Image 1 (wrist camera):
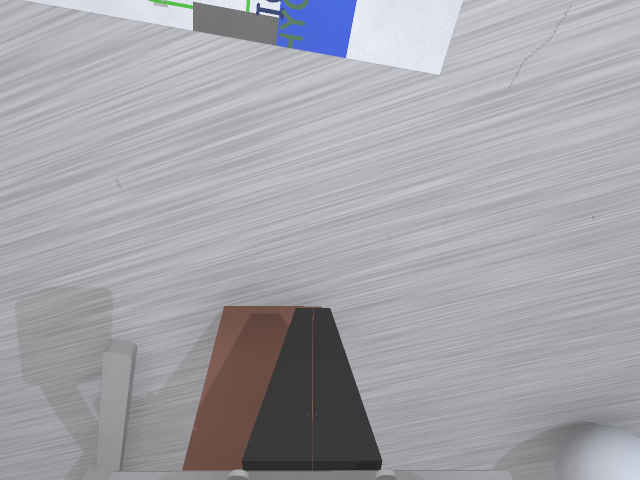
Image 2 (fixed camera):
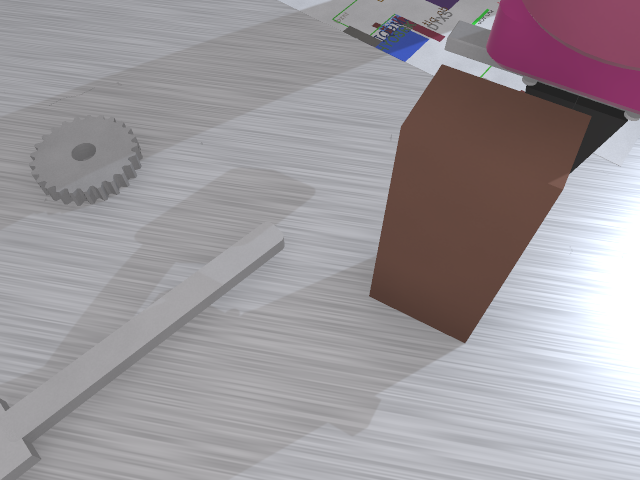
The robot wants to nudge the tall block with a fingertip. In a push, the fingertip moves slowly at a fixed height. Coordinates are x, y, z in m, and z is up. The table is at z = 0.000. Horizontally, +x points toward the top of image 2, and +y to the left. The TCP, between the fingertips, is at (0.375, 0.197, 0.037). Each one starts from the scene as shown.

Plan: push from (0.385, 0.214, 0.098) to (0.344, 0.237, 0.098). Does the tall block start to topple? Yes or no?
Yes

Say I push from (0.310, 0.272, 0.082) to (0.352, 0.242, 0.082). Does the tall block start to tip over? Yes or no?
Yes
